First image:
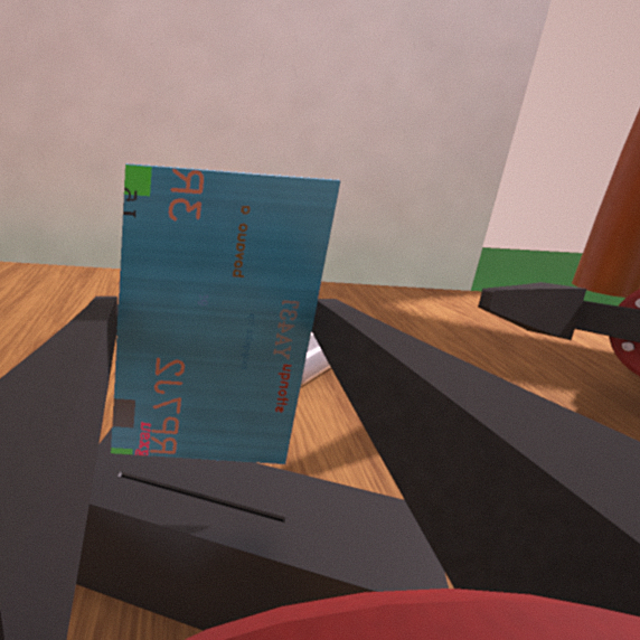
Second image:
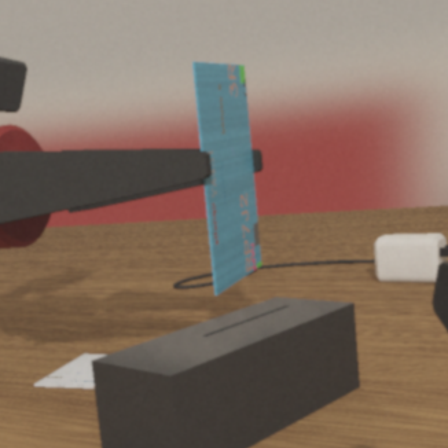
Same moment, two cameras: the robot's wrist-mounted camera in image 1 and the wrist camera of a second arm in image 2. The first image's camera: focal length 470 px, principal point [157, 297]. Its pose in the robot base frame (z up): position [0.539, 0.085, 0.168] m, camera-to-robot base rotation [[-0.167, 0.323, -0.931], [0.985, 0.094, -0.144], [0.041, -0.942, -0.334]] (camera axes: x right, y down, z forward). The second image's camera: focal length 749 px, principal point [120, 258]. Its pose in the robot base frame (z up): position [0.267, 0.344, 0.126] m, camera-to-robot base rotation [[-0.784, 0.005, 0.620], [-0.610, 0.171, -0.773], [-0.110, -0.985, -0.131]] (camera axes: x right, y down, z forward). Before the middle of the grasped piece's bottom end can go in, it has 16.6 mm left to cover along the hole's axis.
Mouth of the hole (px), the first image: [197, 495]
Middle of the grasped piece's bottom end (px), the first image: [198, 458]
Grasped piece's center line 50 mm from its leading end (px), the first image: [216, 306]
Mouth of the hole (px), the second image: [248, 320]
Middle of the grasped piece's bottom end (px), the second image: [240, 279]
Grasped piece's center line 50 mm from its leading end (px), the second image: [228, 156]
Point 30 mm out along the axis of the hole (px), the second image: [242, 247]
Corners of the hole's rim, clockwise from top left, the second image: [204, 335], [285, 306], [287, 306], [207, 335]
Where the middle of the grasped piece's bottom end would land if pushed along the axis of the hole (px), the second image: [243, 319]
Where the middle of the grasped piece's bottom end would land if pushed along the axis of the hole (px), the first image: [194, 501]

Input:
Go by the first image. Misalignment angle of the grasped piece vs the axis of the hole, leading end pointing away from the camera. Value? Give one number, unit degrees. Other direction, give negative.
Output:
-1

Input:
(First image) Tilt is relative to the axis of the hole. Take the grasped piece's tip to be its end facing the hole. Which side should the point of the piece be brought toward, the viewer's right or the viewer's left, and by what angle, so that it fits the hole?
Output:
The viewer's right, 2°

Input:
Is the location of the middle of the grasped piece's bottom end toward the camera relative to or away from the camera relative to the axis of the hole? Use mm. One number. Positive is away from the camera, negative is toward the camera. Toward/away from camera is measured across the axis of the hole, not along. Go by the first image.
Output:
-2.6

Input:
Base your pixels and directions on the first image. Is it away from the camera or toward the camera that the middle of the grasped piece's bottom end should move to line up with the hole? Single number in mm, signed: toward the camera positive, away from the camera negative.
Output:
-2.6

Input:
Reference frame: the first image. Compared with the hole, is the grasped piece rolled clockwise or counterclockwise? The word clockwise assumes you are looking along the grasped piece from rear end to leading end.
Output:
Counterclockwise

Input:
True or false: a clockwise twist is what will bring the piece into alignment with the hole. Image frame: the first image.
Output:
True

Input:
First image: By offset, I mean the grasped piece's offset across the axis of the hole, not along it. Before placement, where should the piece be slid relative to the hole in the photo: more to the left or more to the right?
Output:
It should be slid more to the right.

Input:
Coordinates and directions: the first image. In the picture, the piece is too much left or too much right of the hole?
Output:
Too much left

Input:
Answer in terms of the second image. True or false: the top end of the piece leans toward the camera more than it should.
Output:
True
